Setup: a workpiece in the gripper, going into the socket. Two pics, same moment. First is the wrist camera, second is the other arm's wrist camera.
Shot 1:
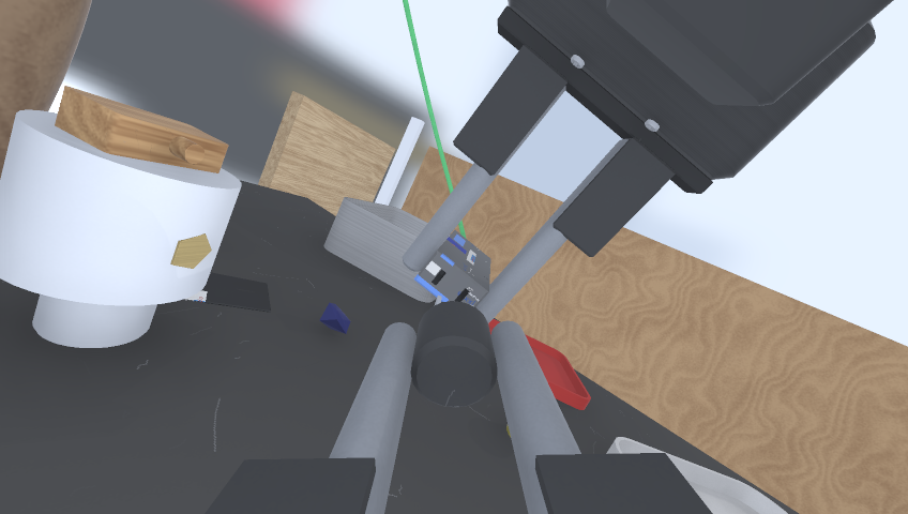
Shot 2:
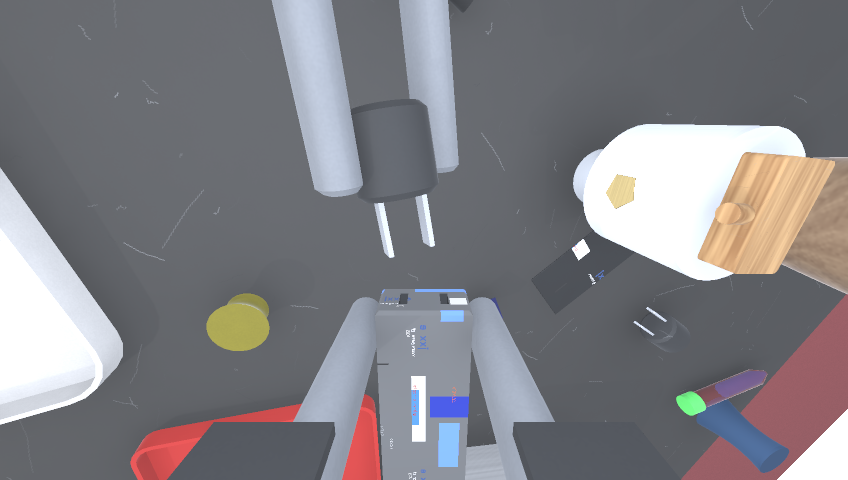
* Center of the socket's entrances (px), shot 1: (450,286)
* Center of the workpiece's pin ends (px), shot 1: (453,307)
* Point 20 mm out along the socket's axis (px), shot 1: (443,303)
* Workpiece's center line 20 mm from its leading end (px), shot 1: (453,335)
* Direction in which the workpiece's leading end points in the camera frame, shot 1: [-0.01, -0.32, 0.95]
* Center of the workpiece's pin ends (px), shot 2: (409,250)
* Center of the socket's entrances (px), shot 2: (423,298)
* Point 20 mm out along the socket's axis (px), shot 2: (423,237)
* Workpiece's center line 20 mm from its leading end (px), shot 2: (397,183)
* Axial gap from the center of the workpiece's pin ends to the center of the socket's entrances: 16.0 mm
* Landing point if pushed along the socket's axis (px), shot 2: (410,298)
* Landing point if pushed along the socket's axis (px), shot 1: (457,293)

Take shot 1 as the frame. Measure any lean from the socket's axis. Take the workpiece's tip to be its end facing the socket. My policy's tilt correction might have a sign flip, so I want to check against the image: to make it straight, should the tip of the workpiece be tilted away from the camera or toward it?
The tip should be tilted away from the camera.

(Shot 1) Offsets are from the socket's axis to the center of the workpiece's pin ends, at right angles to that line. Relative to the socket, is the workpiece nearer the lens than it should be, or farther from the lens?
Farther

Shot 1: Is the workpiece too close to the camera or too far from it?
Too far

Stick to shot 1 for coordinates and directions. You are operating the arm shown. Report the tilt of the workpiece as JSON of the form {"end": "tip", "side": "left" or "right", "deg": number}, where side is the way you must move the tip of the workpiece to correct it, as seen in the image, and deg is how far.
{"end": "tip", "side": "right", "deg": 9}

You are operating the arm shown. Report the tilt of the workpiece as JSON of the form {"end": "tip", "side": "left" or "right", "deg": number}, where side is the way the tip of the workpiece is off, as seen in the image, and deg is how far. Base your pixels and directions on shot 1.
{"end": "tip", "side": "left", "deg": 9}

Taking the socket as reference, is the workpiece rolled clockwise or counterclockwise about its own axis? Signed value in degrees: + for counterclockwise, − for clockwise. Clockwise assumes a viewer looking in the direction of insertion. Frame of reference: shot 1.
+20

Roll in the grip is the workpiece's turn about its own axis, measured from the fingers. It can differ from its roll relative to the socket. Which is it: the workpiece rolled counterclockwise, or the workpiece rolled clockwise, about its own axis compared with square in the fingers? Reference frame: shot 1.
Clockwise
